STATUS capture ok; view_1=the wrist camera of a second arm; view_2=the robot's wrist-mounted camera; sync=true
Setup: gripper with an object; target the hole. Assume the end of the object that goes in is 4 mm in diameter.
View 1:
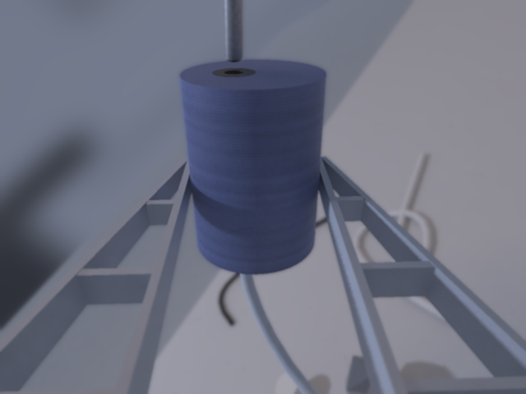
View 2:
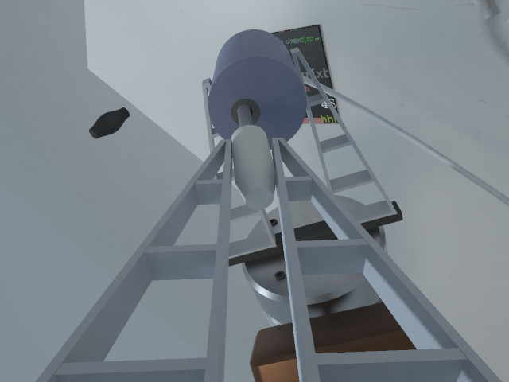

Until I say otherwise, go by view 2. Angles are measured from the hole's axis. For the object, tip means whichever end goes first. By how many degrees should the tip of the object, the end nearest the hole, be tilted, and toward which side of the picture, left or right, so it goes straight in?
4.6° to the right
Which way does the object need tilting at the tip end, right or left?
Right
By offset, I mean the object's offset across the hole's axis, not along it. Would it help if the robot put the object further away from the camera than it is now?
Yes
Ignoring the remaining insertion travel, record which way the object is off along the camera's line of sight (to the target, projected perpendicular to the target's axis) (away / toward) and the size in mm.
Toward, 2 mm
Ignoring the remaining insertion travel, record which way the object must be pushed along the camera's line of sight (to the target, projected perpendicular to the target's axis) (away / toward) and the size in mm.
Away, 2 mm
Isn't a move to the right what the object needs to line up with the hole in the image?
Yes
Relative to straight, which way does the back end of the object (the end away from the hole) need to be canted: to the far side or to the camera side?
Camera side
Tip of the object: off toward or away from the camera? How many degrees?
Toward, 7.6°
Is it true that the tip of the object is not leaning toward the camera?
No
